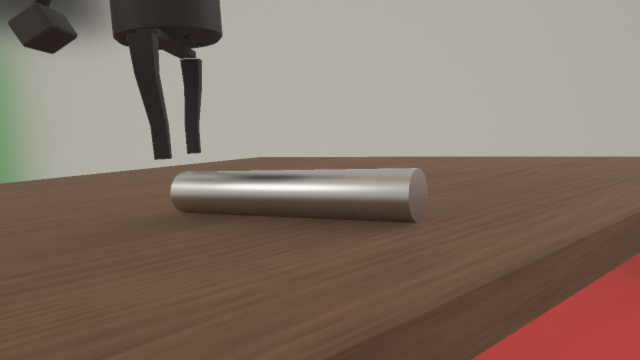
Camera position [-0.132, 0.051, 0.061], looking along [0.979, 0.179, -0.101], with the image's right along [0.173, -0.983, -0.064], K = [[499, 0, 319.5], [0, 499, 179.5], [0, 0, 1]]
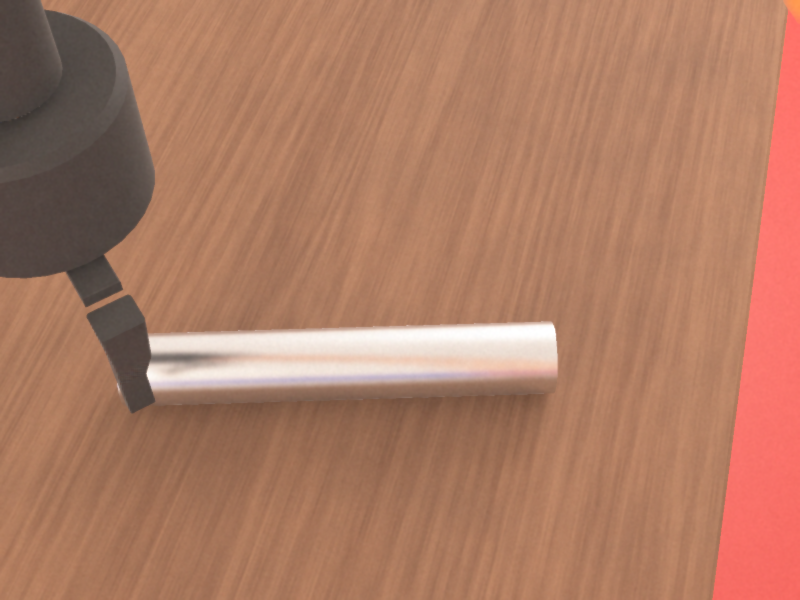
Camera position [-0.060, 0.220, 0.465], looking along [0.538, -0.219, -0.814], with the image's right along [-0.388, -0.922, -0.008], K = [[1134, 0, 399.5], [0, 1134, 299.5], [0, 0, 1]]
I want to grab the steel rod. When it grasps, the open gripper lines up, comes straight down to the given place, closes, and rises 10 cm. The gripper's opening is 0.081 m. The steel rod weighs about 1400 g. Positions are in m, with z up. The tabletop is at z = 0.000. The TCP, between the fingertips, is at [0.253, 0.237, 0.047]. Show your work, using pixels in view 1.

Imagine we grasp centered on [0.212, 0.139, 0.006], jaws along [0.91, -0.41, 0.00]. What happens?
Open fingertips: [248, 219] and [319, 200]
Their height above the table: 0.006 m
Way in: clear.
The fingers overlap it by 0.028 m from their tips.
Width at the pads: 0.033 m
Once gripped, the pads press on it head-on.
Weight: about 1400 g
Center of mass: [285, 193], 0.001 m horizontally from the middle of where it's gripped
The pads can hold that.
Answer: It's held firmly, and lifts cleanly.
